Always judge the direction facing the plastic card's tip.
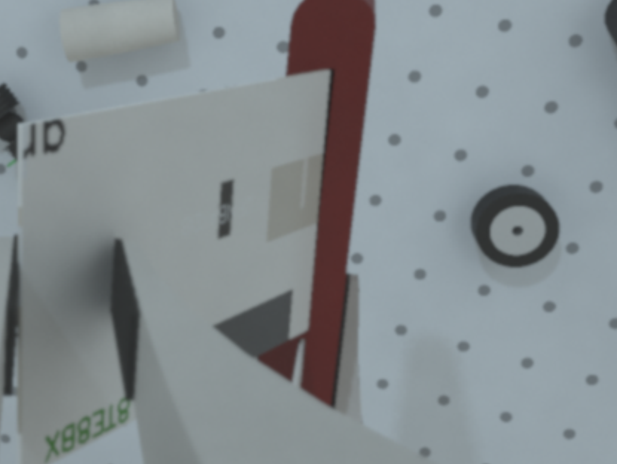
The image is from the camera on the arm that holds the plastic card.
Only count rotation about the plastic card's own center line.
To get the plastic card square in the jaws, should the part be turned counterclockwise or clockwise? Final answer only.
counterclockwise
